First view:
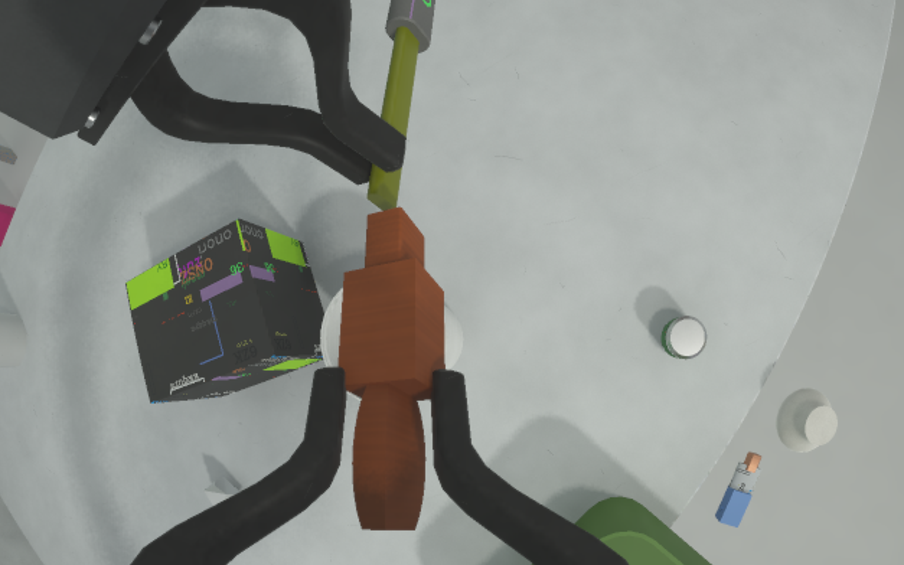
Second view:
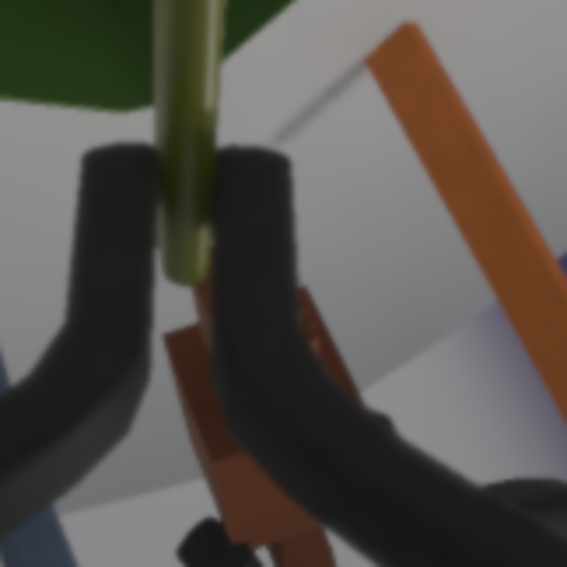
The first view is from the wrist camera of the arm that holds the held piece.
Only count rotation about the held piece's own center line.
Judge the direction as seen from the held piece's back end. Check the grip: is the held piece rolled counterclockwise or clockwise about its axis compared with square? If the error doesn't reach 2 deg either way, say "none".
counterclockwise
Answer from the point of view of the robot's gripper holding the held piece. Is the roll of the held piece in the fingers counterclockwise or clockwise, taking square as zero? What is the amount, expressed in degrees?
counterclockwise, 25 deg
